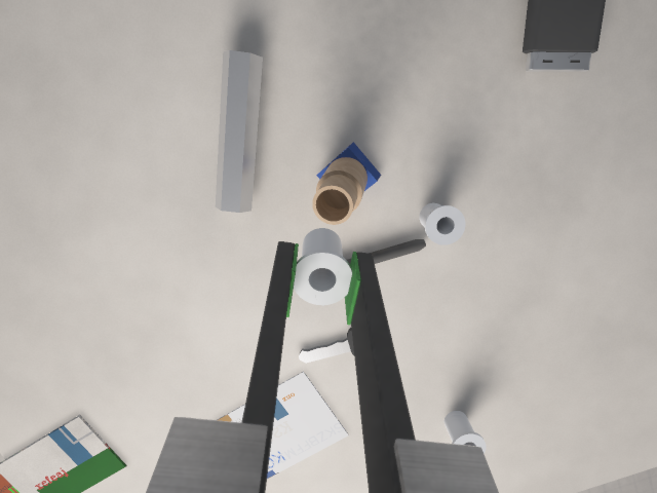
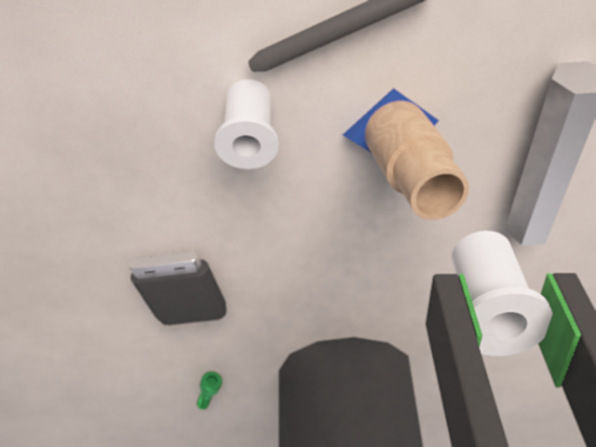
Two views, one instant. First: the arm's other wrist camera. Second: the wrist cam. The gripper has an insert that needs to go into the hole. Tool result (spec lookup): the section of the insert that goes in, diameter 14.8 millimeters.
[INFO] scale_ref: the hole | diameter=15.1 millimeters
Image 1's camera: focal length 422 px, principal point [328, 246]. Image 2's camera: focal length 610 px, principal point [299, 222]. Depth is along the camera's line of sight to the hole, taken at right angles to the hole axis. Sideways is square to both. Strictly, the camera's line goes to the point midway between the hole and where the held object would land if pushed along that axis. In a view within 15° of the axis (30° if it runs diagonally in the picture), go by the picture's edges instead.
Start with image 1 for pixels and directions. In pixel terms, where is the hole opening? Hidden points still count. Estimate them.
[332, 205]

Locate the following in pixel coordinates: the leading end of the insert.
[322, 245]

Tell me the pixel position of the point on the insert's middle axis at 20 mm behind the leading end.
[322, 272]

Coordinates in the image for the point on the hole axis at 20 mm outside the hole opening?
[323, 222]

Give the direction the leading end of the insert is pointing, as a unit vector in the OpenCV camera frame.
[-0.02, -0.45, 0.89]

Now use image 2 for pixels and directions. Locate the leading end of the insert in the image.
[481, 254]

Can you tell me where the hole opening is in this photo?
[440, 195]

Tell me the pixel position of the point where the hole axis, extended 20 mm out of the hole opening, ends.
[467, 235]

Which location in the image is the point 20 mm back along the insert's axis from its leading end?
[501, 311]

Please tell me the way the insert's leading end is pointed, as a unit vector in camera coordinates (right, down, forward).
[0.01, -0.61, 0.79]

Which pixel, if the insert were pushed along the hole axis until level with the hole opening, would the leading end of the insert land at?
[433, 185]

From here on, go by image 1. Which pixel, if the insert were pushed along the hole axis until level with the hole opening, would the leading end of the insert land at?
[336, 214]

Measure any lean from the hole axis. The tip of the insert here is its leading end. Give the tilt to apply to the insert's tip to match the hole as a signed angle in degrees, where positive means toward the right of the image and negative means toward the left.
+10.9°

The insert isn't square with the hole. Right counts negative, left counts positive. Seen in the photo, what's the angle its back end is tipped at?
-10.9°

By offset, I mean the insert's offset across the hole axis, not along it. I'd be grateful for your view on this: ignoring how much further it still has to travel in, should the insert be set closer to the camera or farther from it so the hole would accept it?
closer

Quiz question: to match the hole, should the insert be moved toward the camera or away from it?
Toward it
